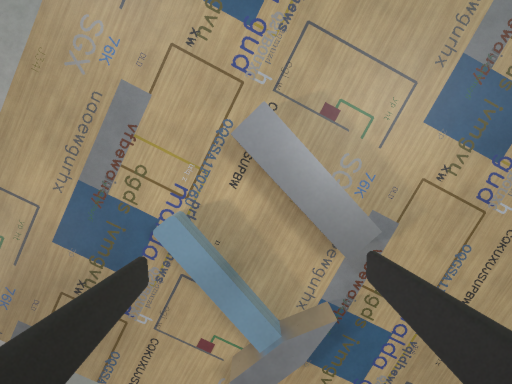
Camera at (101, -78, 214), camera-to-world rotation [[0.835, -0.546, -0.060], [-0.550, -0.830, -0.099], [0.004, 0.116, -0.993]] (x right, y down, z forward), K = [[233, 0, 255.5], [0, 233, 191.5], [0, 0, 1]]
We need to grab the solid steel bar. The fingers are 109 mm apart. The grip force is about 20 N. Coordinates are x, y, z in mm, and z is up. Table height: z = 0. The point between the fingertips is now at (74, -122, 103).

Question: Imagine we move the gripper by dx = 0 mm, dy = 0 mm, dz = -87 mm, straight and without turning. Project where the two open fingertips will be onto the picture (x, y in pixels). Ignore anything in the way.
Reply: (193, 225) and (319, 222)

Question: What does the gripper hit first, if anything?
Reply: The solid steel bar

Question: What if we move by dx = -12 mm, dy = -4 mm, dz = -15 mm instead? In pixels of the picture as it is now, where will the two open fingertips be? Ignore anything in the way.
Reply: (147, 274) and (339, 269)

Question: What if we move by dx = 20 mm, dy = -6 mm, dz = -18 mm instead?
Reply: (196, 246) and (385, 241)

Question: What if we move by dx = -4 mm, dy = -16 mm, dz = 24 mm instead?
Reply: (136, 335) and (406, 328)

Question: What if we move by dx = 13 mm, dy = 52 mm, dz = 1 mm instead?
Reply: (104, 168) and (335, 162)

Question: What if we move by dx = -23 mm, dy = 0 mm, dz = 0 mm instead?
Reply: (111, 294) and (326, 289)

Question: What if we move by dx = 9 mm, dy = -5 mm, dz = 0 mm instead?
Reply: (168, 269) and (386, 263)
